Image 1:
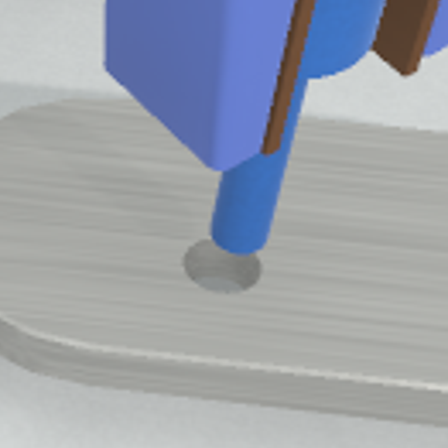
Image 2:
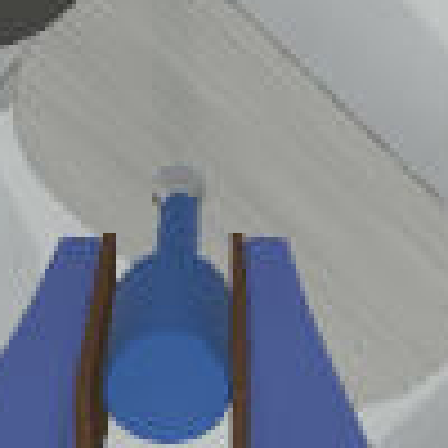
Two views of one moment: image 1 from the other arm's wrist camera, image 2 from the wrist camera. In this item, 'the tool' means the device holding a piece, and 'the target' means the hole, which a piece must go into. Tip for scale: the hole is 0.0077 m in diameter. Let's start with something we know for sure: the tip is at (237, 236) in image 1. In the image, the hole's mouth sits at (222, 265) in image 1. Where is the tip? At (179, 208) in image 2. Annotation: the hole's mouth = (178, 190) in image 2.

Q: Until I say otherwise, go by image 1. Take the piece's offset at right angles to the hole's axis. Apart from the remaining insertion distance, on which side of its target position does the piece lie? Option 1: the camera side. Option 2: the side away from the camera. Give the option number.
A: 1
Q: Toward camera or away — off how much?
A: 1 mm toward the camera.
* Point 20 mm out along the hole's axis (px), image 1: (250, 105)
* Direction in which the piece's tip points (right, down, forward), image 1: [-0.03, 0.61, 0.79]
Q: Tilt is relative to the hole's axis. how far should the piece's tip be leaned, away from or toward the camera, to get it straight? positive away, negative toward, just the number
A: -6.8°
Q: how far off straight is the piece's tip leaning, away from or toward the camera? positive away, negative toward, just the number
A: +6.8°
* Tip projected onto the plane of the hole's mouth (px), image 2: (178, 198)
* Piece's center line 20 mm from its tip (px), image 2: (175, 272)
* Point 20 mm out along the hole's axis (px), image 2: (183, 235)
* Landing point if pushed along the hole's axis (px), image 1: (231, 272)
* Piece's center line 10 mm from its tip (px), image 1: (254, 166)
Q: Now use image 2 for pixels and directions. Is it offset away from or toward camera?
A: Away
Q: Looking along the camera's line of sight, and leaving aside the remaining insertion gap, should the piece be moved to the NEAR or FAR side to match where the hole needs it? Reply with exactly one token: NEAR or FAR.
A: NEAR
